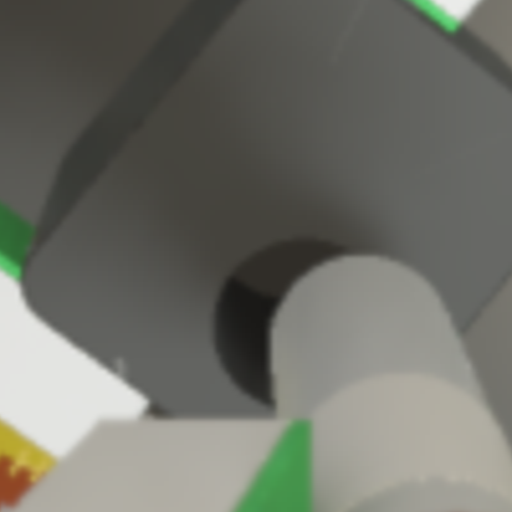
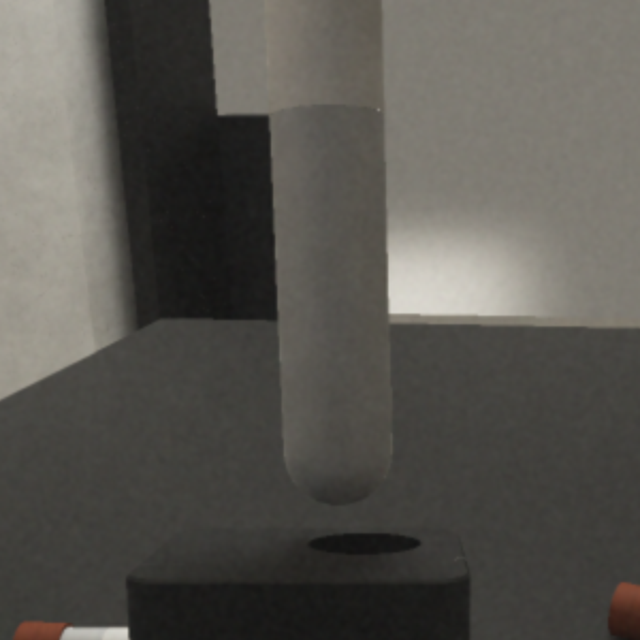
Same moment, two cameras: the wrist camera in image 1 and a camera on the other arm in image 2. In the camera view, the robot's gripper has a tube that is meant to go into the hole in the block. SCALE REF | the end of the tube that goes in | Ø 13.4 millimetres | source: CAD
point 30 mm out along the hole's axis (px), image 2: x=363, y=293
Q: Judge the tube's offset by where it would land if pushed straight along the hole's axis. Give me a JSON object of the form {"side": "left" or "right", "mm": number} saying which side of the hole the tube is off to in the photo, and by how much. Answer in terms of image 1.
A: {"side": "right", "mm": 4.0}
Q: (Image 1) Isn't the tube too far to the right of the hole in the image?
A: Yes
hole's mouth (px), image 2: x=364, y=543
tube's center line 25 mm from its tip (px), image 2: x=333, y=298
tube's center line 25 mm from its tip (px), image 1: x=377, y=402
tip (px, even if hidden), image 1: x=356, y=326
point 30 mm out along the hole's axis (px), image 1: x=317, y=429
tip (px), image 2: x=339, y=503
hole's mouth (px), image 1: x=302, y=325
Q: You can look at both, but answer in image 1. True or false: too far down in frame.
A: False
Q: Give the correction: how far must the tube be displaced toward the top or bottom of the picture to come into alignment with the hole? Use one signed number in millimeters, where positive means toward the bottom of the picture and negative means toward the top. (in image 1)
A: +0.8 mm
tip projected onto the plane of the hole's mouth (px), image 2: x=340, y=539
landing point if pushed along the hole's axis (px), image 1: x=353, y=313
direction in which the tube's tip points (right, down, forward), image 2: [0.02, 0.99, 0.17]
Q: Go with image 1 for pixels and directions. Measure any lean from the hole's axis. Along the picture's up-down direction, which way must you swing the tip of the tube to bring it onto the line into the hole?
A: Upward
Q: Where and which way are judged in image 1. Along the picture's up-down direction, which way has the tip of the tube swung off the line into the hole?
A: Downward
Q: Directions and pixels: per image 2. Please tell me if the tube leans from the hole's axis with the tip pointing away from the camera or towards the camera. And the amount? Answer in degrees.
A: 1° away
